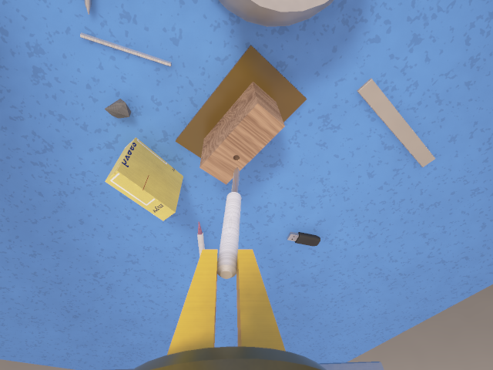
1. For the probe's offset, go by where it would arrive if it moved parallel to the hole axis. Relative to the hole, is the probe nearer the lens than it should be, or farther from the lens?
Nearer
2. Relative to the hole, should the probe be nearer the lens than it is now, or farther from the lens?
Farther
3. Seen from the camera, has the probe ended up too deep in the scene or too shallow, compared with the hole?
Too shallow
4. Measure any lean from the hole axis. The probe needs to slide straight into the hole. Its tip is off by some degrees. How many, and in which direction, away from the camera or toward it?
5 degrees, away from the camera.
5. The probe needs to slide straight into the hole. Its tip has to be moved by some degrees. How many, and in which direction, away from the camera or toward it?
5 degrees, toward the camera.
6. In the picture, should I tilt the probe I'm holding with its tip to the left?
Yes
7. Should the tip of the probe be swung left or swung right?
It should be swung left.
